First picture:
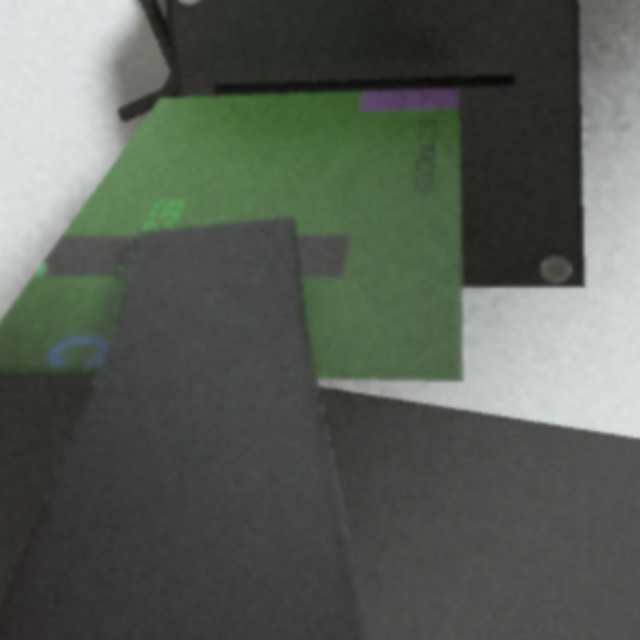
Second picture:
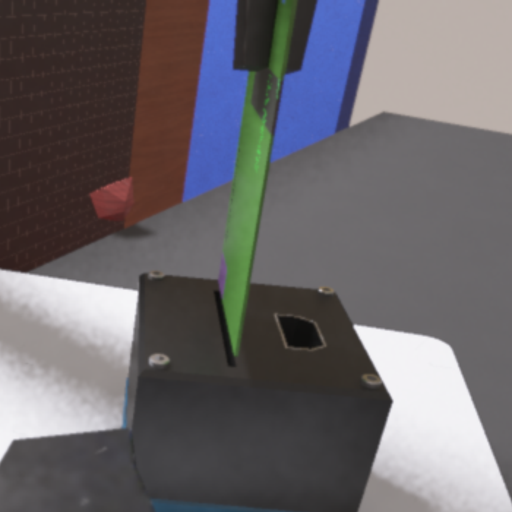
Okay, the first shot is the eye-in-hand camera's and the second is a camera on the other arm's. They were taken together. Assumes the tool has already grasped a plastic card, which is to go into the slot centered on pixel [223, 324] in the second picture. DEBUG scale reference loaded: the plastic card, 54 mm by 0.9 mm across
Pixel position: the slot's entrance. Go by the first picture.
[360, 85]

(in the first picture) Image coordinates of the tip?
[305, 95]

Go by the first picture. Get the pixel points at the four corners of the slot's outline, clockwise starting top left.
[212, 84], [514, 73], [515, 86], [214, 95]

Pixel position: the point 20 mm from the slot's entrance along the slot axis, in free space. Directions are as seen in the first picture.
[350, 127]

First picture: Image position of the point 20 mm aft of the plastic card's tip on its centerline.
[290, 138]

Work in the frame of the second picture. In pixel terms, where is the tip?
[227, 314]

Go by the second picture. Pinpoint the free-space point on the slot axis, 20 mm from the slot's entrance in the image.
[235, 261]

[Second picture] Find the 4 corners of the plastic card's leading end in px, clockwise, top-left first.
[218, 282], [221, 282], [237, 354], [233, 354]

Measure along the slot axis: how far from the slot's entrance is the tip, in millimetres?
7.2 mm

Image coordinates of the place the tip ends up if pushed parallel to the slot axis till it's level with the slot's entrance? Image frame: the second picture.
[222, 337]

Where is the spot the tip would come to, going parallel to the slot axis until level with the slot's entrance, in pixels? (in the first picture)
[310, 81]

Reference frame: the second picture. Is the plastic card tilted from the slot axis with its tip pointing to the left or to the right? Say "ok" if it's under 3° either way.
ok

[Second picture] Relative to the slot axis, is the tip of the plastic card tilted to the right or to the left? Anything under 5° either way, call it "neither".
neither

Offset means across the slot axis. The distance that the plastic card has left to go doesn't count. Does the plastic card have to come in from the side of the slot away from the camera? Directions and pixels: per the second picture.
No
